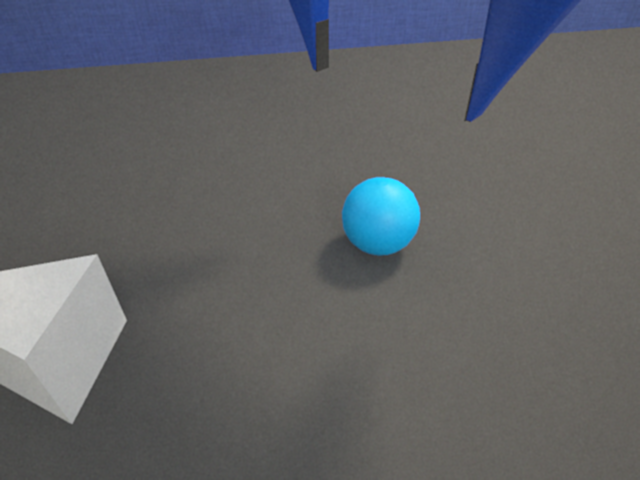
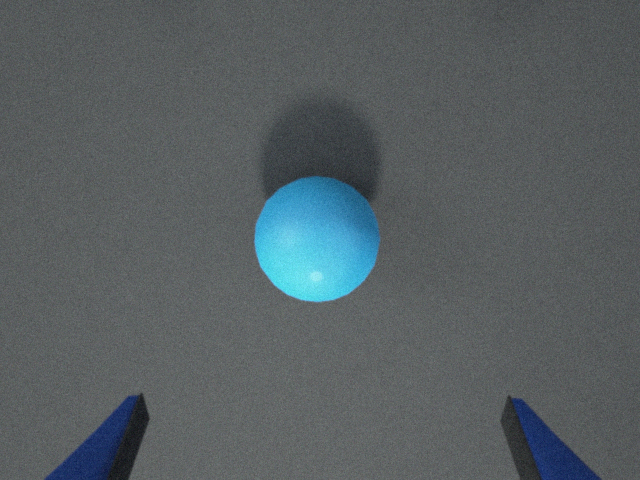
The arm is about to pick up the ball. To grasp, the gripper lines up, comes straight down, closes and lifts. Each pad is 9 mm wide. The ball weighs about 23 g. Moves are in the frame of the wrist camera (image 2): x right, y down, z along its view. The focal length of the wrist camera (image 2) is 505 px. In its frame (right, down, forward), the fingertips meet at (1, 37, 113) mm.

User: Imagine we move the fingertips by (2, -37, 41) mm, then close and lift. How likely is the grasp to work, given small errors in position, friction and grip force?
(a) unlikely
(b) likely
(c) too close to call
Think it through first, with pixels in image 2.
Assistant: Open fingertips: (200, 241) and (462, 242)
Their height above the table: 35 mm
Way in: clear.
The fingers overlap it by 6 mm from their tips.
They meet a corner or a slope.
That's too steep for friction to hold.
Answer: a

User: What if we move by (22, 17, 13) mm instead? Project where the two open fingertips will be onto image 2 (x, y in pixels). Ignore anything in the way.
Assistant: (253, 454) and (573, 457)

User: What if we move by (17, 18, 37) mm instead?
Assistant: (246, 425) and (515, 428)

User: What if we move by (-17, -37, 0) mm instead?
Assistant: (72, 242) and (429, 244)

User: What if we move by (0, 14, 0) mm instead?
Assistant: (146, 466) and (503, 469)
